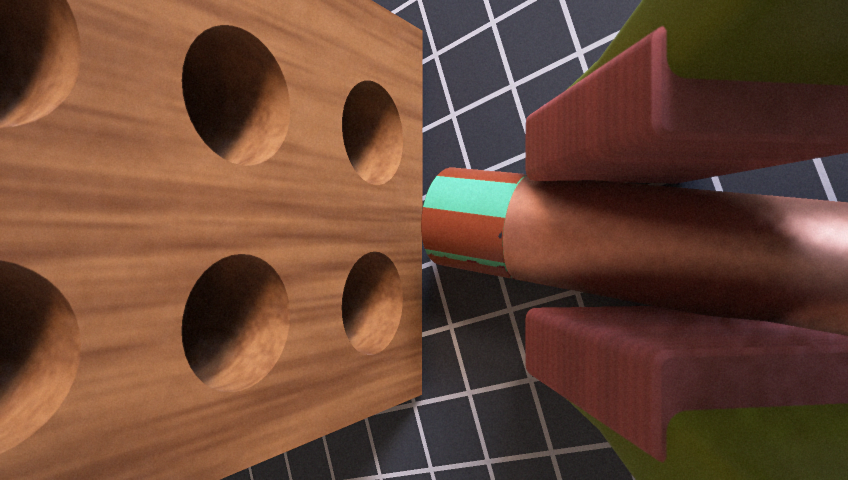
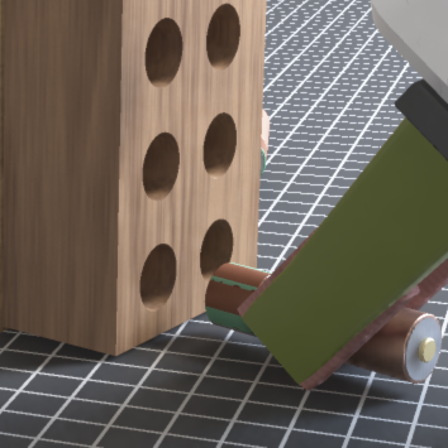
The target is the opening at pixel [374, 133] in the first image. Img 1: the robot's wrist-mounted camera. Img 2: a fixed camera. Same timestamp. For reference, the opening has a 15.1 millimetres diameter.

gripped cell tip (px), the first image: (445, 216)
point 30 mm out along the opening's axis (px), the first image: (577, 109)
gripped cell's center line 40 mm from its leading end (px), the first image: (756, 259)
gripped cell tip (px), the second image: (223, 293)
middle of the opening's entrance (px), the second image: (216, 251)
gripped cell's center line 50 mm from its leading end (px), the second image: (423, 349)
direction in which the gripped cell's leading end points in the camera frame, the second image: [-0.67, -0.14, 0.73]
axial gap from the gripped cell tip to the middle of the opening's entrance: 9.0 mm
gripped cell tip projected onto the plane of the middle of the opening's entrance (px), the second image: (188, 285)
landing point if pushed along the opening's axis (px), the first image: (394, 217)
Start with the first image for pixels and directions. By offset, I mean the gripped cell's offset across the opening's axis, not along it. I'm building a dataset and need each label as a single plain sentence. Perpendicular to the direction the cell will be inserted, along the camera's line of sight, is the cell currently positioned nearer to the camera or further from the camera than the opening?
It is positioned further from the camera.
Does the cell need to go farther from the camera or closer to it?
Closer to the camera, by 3.5 mm.
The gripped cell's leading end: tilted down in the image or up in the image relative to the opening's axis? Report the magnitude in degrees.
up, 8°
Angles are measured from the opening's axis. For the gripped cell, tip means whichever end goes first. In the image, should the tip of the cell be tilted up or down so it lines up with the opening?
down
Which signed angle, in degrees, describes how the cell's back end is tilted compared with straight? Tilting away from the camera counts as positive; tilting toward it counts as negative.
-2°
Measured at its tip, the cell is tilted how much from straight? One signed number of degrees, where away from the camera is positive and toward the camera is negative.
+2°
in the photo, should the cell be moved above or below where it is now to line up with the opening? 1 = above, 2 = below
1
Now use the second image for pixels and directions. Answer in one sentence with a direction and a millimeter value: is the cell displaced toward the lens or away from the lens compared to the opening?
It is displaced 9.7 mm toward the lens.
